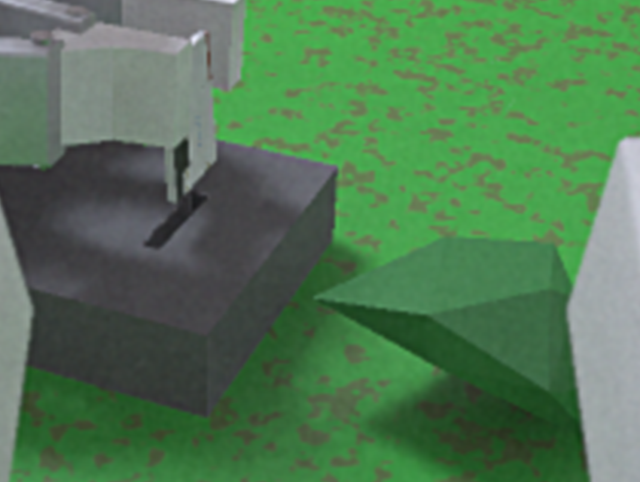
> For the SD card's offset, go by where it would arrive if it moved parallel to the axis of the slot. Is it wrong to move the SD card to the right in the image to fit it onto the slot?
Yes

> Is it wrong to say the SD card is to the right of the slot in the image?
No

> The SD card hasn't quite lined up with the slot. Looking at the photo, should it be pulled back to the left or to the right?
It should be pulled back to the left.

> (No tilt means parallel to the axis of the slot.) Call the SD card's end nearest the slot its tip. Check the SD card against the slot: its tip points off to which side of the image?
Right

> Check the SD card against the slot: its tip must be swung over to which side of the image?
Left

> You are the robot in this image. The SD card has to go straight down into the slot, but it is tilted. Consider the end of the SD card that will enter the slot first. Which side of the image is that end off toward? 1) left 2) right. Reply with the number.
2

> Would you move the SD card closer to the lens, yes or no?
Yes

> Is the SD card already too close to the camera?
No

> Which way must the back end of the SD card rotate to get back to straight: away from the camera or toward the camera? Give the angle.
Toward the camera, 4°
